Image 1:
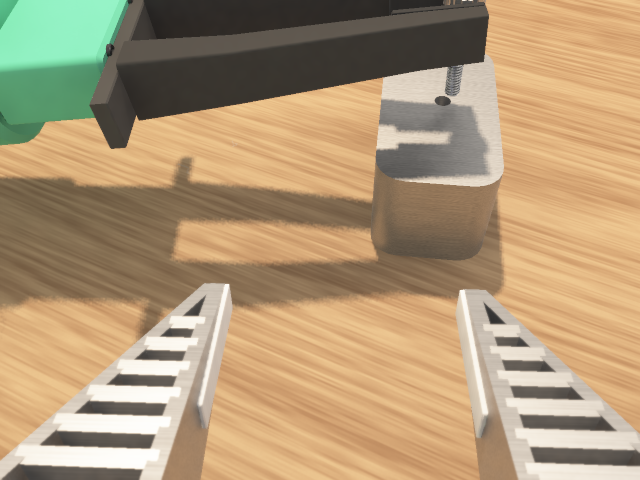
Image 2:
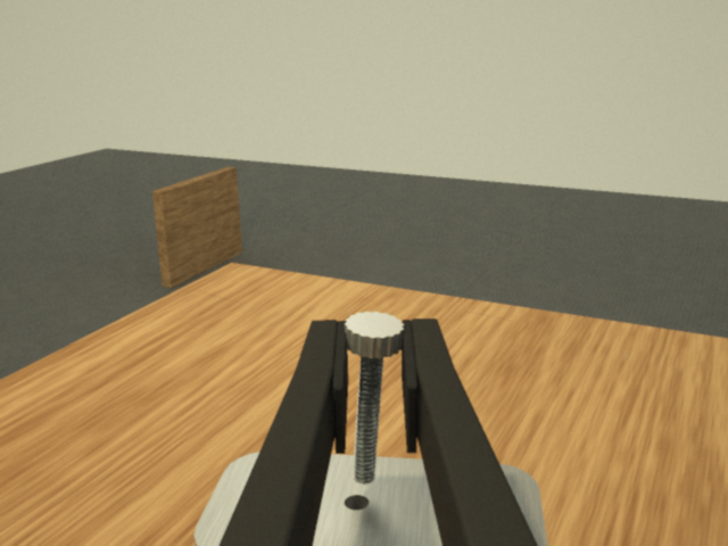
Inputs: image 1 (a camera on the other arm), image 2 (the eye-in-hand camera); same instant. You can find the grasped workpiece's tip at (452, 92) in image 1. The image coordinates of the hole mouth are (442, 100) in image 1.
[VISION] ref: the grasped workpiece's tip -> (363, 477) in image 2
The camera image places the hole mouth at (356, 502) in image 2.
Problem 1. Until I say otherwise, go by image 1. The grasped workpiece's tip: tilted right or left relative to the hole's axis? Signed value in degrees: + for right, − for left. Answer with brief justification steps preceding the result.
Tip at (452, 92)
30 mm back along its center line: (460, 27)
If it were straight, that would be at (464, 23)
The difference has a component of 2.7 px left
At about 2.82 px/mm, that's 2.7 / 2.82 = 1.0 mm
Its rear end leans asin(1.0 / 30) = 2° that way, so its tip points right
So: 2
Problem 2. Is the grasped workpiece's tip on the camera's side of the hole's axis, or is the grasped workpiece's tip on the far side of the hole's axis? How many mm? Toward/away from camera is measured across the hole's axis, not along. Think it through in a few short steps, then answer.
Image 1: tip at (452, 92), hole at (442, 100)
Image 2: tip at (363, 477), hole at (356, 502)
Let g be the gap along the axis, d the offset away from image 1's camera, and s the offset to the right in image 1
s ≈ 3.1 mm
In image 1 it looks 3.8 mm out along the axis: 0.8 g + 0.6 d = 3.8
In image 2 it looks 2.0 mm across the axis (right is positive): -0.97 d + 0.26 s = 2.0
Solving: g = 5.7 mm, d = -1.2 mm
So: Camera's side, 1.2 mm
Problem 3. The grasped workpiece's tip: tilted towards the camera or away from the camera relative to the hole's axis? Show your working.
If it were straight, the grasped workpiece would be seen about 54° from end-on
It's seen about 49° from end-on
Its rear end leans 54 - 49 = 5° towards the camera, so its tip points away from the camera
So: Away
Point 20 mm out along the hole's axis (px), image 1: (449, 58)
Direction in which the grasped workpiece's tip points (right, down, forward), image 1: [0.07, 0.58, 0.81]
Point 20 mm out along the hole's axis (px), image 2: (355, 436)
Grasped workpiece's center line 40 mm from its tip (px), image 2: (373, 343)
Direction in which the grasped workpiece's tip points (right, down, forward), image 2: [-0.06, 0.93, 0.37]
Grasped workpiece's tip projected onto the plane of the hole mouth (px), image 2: (364, 496)
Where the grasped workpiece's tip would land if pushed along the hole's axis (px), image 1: (449, 103)
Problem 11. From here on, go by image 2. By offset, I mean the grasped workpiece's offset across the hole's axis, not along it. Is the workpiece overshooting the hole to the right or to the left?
right
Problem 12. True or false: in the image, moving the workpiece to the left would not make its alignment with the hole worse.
True
